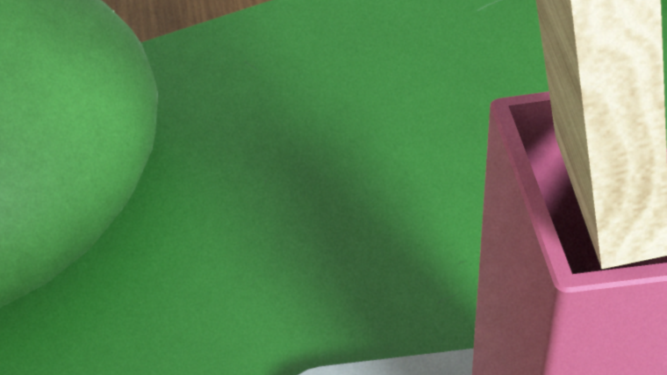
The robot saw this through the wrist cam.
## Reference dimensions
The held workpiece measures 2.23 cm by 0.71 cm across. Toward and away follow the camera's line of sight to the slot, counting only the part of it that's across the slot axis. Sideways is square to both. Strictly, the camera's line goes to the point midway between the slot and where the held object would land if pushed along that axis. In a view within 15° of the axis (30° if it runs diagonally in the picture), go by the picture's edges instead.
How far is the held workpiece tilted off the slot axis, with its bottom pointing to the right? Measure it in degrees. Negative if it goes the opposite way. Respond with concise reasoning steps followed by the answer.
Bottom at [608, 194]
20 mm back along its center line: [595, 58]
If it were straight, that would be at [637, 54]
The difference has a component of 40.6 px to the left
At about 10.44 px/mm, that's 40.6 / 10.44 = 3.9 mm
Its back end leans asin(3.9 / 20) = 11° that way, so its bottom points to the right
=> 11
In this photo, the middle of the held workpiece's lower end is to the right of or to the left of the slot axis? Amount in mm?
1.6 mm right
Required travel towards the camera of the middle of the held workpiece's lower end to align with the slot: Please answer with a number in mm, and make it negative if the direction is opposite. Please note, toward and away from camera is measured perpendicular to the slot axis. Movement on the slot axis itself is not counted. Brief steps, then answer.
Bottom at [608, 194], slot at [597, 174]
Gap along the axis ≈ 1.1 mm
Pushed straight in, it lands at [607, 201]
Its miss has a component of 24.9 px nearer to the camera
Scale that way ≈ 5.84 px/mm
Offset = 24.9 / 5.84 = 4.3 mm
=> -4.3
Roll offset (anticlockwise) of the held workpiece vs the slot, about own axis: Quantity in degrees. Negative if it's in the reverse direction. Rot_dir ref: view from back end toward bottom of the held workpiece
-3
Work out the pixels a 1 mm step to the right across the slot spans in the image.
8.8
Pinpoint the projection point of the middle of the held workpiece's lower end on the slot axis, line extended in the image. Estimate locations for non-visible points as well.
[599, 167]
